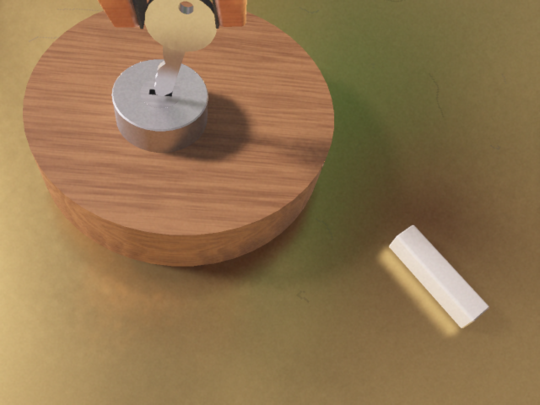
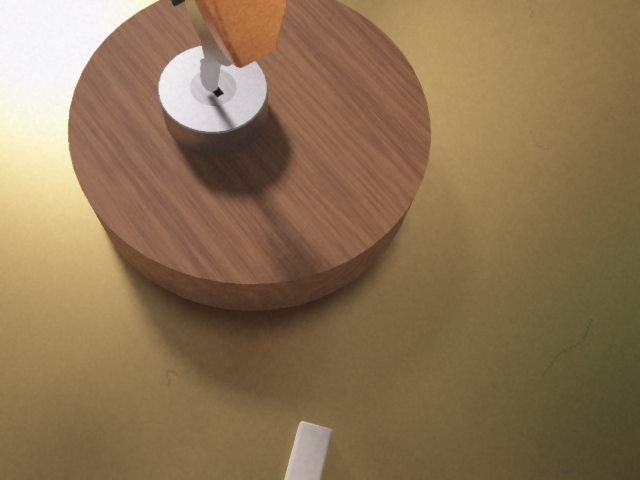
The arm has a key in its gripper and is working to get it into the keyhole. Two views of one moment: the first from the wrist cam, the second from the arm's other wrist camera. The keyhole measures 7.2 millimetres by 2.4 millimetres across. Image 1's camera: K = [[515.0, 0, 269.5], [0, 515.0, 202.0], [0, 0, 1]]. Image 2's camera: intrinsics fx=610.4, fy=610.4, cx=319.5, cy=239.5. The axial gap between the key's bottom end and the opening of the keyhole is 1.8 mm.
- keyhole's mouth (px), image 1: (160, 92)
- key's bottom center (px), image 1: (159, 93)
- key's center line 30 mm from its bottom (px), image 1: (181, 20)
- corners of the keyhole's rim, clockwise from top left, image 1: (149, 88), (172, 91), (171, 96), (148, 94)
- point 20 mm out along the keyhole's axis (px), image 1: (157, 44)
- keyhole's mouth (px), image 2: (213, 86)
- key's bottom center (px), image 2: (206, 85)
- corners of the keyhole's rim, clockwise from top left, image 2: (202, 80), (209, 76), (224, 93), (217, 97)
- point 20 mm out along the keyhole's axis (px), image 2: (207, 35)
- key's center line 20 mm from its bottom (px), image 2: (211, 47)
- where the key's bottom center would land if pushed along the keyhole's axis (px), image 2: (207, 89)
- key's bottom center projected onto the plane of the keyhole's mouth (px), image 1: (159, 97)
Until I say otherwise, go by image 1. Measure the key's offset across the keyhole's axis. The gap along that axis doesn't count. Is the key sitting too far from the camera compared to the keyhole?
No
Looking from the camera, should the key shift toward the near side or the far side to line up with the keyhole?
Far side
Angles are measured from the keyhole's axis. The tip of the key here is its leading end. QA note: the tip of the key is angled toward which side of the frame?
Left
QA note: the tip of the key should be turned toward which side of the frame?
Right
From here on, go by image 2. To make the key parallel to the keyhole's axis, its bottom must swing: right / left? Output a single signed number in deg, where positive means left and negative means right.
-6
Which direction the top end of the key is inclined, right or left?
It is inclined to the right.
